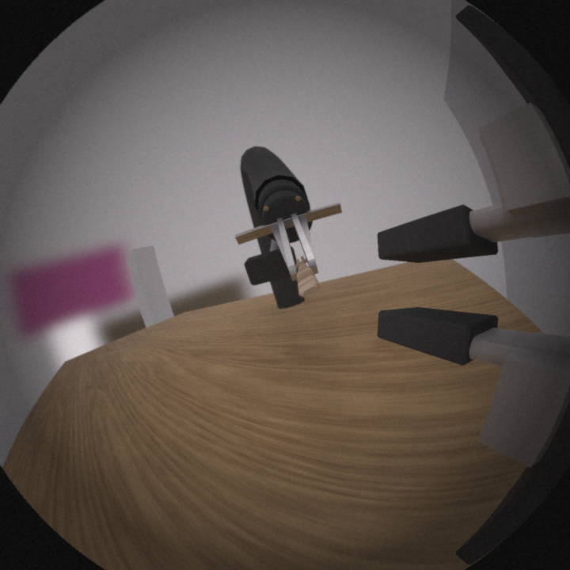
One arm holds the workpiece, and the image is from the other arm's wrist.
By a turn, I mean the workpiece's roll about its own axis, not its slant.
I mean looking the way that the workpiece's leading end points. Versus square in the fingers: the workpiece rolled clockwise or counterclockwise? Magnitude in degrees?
clockwise, 15°

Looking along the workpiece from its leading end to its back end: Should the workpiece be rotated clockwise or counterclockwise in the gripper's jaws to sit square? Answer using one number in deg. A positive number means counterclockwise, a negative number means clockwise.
-15

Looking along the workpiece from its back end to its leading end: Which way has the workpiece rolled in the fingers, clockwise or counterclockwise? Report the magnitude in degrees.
clockwise, 15°
